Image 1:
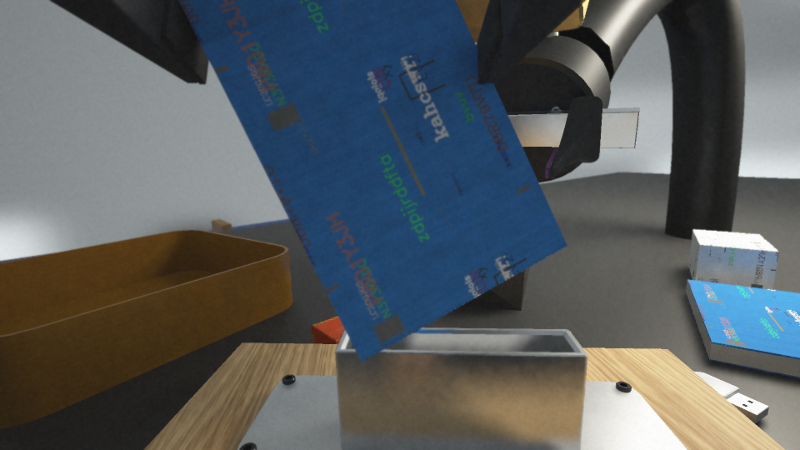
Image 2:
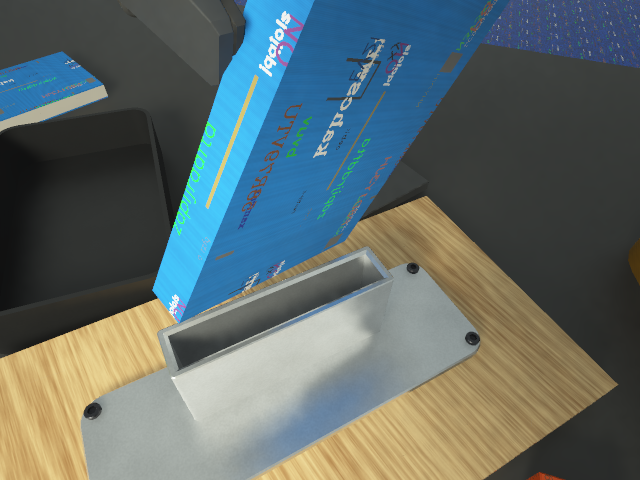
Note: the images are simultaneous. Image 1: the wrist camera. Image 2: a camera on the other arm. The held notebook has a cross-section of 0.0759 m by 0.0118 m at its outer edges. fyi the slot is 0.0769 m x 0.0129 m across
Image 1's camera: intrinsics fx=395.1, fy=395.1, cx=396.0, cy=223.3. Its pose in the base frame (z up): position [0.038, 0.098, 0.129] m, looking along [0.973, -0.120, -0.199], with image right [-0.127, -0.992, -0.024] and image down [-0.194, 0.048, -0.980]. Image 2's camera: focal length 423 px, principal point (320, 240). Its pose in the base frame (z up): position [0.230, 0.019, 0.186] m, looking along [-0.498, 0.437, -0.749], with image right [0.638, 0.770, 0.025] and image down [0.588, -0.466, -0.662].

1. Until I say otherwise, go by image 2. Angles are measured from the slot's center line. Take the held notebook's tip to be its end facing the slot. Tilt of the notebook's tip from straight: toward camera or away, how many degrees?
Toward, 4°
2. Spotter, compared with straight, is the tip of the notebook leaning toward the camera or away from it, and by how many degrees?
Toward the camera, 4°
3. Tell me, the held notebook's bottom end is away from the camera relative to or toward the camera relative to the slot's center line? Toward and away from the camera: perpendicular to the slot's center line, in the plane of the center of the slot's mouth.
Away
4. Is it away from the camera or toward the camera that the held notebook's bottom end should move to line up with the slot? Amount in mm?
Toward, 5 mm
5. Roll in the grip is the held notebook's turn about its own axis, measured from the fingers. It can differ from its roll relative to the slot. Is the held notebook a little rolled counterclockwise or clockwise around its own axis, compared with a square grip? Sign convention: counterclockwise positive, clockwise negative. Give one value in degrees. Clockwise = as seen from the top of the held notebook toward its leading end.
13
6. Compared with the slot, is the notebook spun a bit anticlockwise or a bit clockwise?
anticlockwise
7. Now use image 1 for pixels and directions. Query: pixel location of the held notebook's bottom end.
(463, 297)
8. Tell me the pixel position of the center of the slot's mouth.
(456, 339)
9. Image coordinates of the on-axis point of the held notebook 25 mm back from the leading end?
(430, 229)
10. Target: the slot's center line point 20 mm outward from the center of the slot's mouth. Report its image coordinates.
(456, 285)
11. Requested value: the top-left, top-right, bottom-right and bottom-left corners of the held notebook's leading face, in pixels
(357, 350), (547, 244), (567, 245), (361, 362)
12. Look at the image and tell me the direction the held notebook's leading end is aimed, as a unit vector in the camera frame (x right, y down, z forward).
[0.44, 0.90, 0.07]
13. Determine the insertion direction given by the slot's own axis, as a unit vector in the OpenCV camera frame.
[0.02, 0.98, 0.20]
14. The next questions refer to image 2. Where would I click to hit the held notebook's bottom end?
(267, 261)
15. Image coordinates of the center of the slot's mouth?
(282, 303)
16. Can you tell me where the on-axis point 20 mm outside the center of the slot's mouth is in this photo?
(279, 268)
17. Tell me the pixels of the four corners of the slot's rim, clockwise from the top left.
(166, 334), (365, 252), (384, 276), (177, 367)
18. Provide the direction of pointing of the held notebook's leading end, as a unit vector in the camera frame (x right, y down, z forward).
[-0.43, 0.68, 0.59]
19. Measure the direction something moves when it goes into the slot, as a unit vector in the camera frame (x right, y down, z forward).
[-0.03, 0.66, 0.75]
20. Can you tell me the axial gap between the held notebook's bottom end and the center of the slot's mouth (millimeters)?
18 mm
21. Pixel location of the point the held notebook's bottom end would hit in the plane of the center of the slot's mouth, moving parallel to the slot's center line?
(270, 292)
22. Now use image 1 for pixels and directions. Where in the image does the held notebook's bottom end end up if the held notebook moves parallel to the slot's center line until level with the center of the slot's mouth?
(463, 348)
